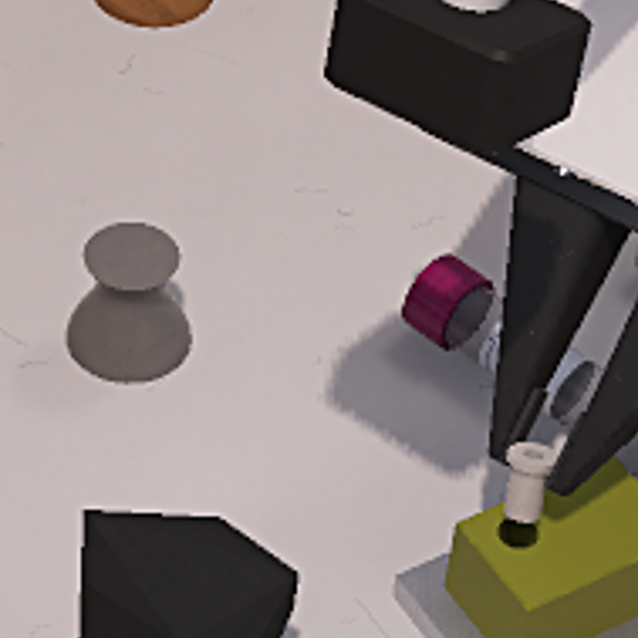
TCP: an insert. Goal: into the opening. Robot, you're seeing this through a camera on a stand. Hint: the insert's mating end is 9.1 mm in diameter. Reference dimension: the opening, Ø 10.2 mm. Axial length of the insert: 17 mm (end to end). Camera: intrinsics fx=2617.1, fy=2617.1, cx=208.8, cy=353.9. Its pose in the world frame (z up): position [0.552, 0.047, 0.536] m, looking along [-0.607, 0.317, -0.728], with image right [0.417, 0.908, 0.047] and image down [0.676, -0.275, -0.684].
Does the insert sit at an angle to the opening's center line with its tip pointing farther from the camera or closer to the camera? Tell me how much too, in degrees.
Closer, 20°
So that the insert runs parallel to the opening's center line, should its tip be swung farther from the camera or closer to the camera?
Farther
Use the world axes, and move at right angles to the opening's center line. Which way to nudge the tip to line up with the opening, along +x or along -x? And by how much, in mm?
0 mm
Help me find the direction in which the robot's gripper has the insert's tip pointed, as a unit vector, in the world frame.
[0.28, -0.20, -0.94]
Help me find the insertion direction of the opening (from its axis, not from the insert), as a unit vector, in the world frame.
[0.00, 0.00, -1.00]
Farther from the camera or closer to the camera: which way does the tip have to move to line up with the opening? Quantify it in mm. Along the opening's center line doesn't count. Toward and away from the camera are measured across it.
0 mm
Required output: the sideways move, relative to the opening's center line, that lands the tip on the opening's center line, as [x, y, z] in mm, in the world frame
[0.3, -0.2, 0.0]
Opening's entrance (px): (518, 533)
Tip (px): (522, 513)
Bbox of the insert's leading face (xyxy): [504, 503, 540, 522]
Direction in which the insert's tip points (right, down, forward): [-0.10, 0.89, 0.45]
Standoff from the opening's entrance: 7 mm
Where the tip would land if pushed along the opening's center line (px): (518, 532)
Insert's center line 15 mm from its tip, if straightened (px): (530, 473)
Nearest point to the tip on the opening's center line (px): (522, 514)
